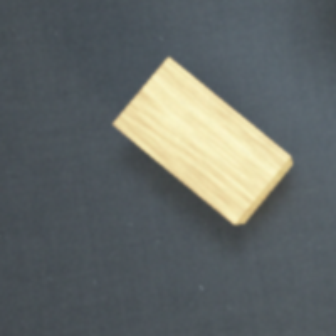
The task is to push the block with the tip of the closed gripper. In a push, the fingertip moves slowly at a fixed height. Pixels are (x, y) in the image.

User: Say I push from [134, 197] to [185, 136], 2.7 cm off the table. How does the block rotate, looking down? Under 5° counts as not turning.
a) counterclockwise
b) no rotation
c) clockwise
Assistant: c
